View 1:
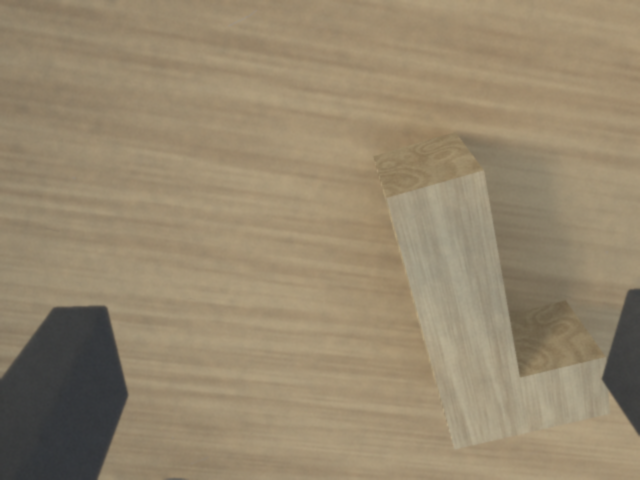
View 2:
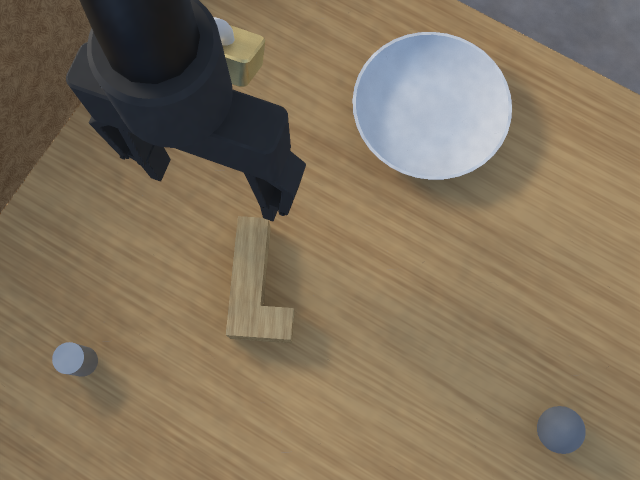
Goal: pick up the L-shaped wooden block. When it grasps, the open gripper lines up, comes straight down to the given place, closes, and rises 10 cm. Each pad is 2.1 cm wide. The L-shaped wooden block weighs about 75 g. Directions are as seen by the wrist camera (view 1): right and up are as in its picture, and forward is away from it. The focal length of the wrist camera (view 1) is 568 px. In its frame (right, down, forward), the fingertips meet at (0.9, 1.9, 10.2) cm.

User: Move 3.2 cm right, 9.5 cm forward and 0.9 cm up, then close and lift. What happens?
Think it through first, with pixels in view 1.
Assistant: Open fingertips: (310, 272) and (566, 264)
Their height above the table: 1.2 cm
Way in: clear.
The fingers overlap it by 2.1 cm from their tips.
Width at the pads: 3.3 cm
Once gripped, the pads press on it head-on.
Weight: about 75 g
Center of mass: (475, 315), 2.0 cm horizontally from the middle of where it's gripped
The pads can hold that.
Answer: It's held firmly, and lifts cleanly.

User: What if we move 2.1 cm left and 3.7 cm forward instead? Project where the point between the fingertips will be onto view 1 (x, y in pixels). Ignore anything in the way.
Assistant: (271, 317)

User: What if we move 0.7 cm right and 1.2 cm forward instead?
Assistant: (398, 334)
